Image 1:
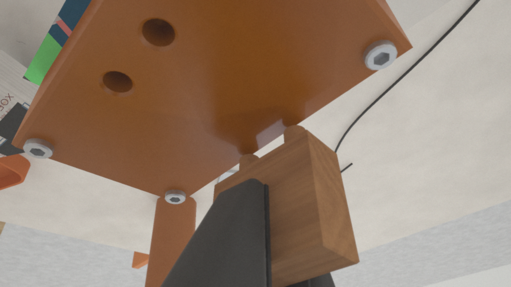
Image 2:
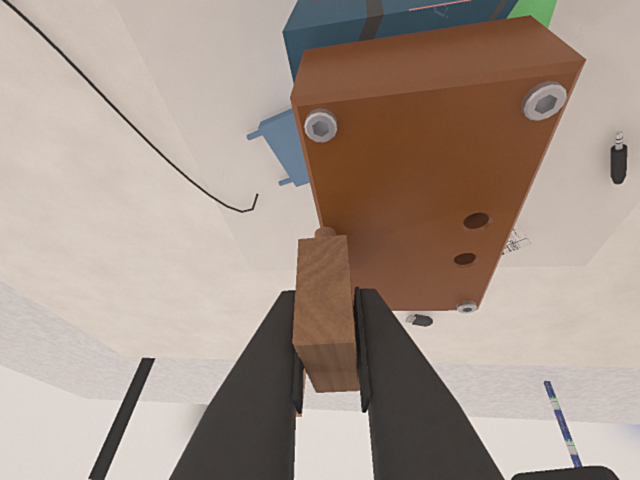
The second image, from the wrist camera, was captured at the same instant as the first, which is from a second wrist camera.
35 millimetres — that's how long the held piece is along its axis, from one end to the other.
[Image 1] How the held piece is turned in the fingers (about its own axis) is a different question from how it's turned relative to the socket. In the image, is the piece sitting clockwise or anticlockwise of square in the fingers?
anticlockwise
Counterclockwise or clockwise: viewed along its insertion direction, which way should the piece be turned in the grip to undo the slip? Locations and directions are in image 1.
It should be turned clockwise in the grip.
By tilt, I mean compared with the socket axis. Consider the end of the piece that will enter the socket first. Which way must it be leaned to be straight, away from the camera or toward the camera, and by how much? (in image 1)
Toward the camera, 3°
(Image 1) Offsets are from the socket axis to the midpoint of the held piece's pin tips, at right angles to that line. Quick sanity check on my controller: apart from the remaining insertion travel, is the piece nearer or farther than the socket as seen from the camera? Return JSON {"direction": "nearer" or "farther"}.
{"direction": "farther"}
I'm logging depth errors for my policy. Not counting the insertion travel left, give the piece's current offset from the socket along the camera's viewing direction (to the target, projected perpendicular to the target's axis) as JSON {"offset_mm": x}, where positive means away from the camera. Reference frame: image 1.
{"offset_mm": 25.0}
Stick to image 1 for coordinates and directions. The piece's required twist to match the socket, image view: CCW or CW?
CCW
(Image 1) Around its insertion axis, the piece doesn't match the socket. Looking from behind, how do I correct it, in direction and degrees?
Counter-clockwise by 2°
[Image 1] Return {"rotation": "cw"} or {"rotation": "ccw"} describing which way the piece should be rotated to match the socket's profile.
{"rotation": "ccw"}
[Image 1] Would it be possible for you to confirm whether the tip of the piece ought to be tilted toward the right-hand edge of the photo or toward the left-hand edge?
It ought to be tilted toward the left-hand edge.
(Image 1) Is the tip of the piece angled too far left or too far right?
Too far right
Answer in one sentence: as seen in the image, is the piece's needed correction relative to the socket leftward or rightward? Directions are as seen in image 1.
Its needed correction is leftward.
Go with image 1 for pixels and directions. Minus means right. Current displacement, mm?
-31.1 mm
